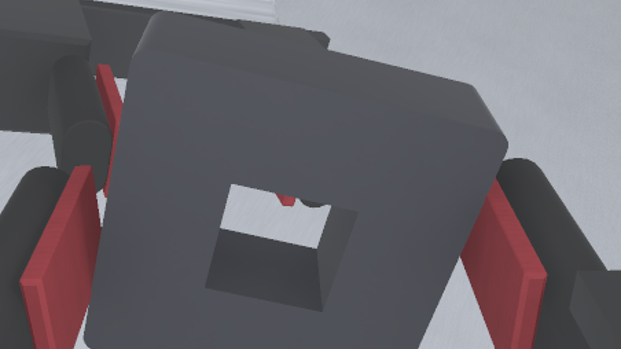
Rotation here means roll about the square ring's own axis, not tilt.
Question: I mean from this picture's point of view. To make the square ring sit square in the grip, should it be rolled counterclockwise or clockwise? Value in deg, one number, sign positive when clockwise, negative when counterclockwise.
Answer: -15
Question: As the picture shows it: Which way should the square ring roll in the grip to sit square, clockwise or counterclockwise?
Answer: counterclockwise
